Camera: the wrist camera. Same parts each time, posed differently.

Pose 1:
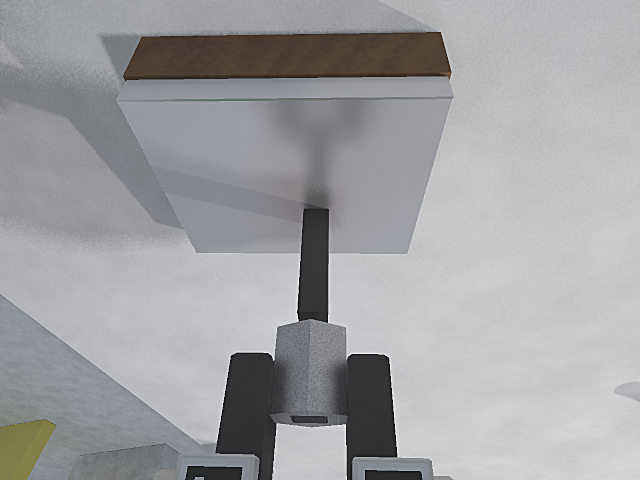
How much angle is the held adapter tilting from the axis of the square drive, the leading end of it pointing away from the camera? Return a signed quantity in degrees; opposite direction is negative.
0.0
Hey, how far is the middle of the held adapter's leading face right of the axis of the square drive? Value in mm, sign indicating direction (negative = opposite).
0
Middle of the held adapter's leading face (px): (312,333)
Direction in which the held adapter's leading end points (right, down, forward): [0.02, -0.81, 0.58]

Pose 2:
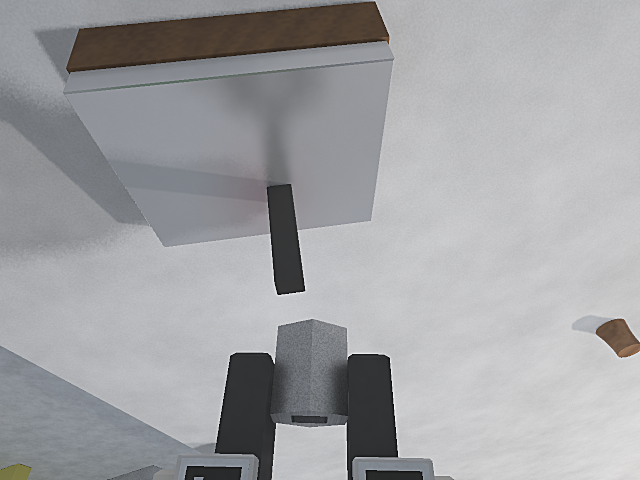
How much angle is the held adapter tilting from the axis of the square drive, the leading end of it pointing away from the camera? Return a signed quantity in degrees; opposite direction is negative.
+0.8
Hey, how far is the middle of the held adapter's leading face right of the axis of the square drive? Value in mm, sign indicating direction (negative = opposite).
+5
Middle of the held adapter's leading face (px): (312,333)
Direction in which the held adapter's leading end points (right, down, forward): [0.02, -0.81, 0.58]

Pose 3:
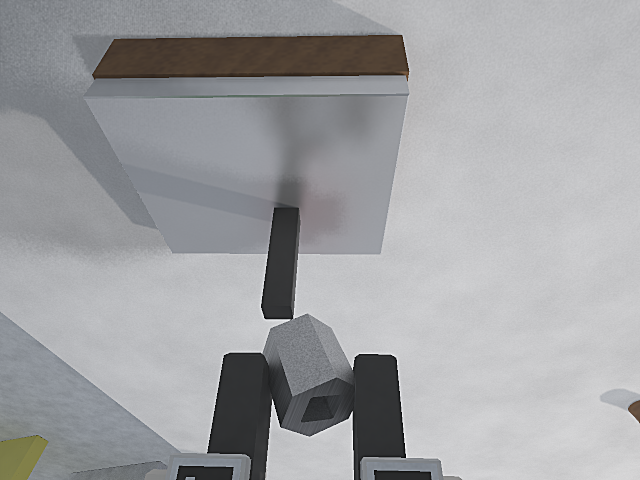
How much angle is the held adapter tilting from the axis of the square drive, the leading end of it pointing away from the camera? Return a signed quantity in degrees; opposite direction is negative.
+21.6
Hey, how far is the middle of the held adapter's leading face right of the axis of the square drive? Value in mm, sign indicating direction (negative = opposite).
+7
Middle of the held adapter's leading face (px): (296,341)
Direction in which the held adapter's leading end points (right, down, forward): [-0.33, -0.51, 0.79]

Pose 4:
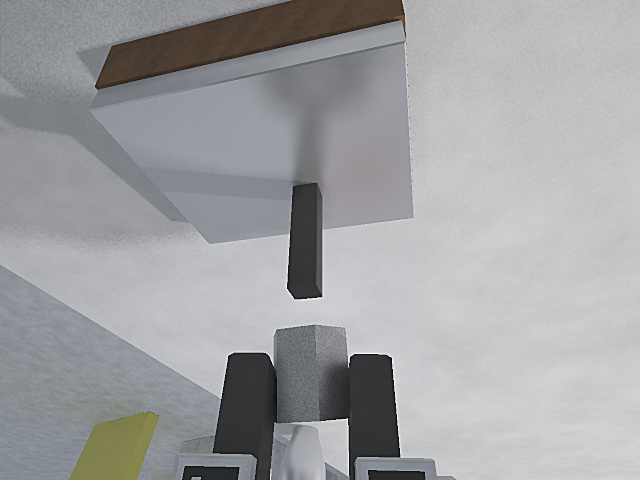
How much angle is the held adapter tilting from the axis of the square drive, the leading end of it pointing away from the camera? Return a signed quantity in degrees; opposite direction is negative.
-9.2
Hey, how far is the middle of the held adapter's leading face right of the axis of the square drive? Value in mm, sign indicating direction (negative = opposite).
+1
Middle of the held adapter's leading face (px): (308,331)
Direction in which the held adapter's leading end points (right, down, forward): [-0.06, -0.91, 0.40]

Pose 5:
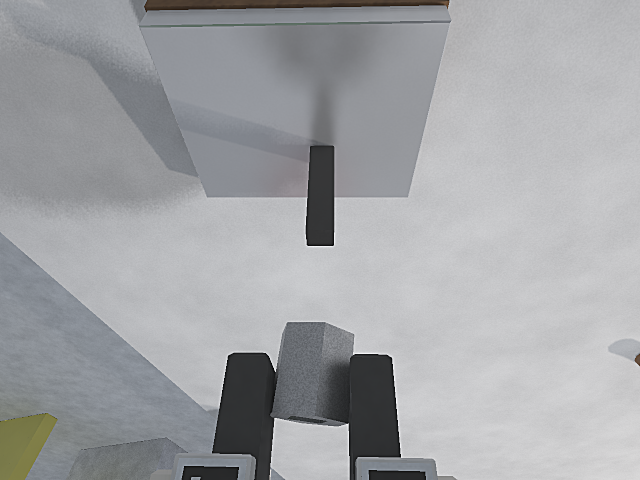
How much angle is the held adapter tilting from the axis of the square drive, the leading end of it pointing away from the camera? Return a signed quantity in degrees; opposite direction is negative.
-4.5
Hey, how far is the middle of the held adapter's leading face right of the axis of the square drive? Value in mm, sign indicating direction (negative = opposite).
0
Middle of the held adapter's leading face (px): (317,333)
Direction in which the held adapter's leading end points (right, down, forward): [0.11, -0.85, 0.52]
